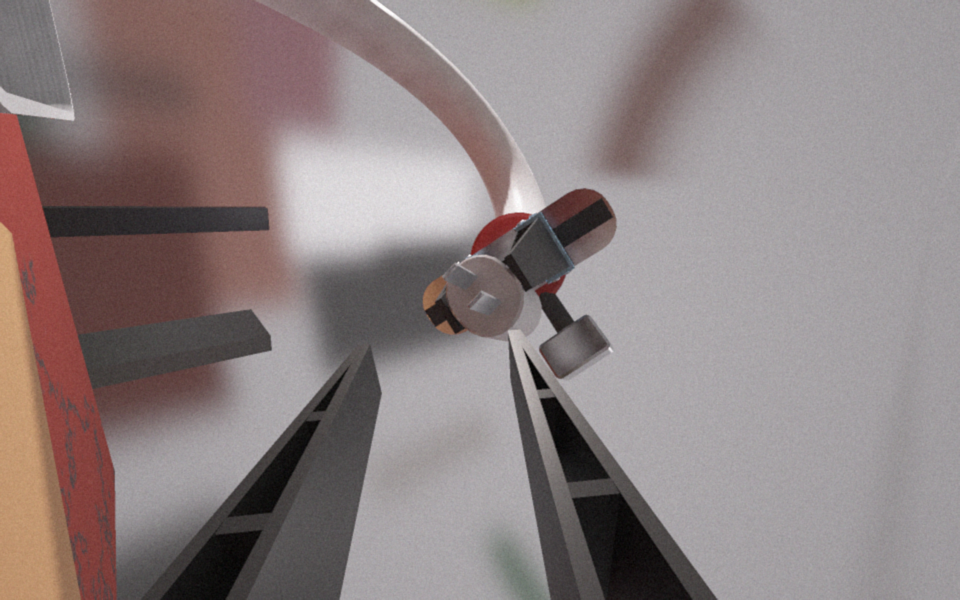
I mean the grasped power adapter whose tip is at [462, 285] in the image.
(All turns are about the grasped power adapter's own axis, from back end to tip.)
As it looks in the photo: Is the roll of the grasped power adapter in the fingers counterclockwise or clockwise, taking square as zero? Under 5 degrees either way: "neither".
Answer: counterclockwise
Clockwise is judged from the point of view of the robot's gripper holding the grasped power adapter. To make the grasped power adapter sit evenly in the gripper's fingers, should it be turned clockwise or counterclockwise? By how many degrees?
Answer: counterclockwise, 15 degrees
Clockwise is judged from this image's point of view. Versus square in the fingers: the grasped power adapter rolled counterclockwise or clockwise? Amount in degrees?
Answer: counterclockwise, 15 degrees
